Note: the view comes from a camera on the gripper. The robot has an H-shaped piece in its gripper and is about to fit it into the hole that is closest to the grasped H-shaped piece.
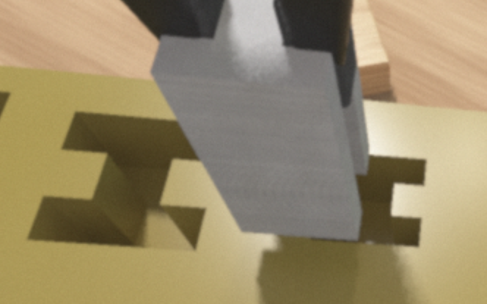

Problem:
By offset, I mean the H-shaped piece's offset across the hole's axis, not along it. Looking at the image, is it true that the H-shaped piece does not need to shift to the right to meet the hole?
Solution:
No
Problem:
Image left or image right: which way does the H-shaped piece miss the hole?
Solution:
Image left
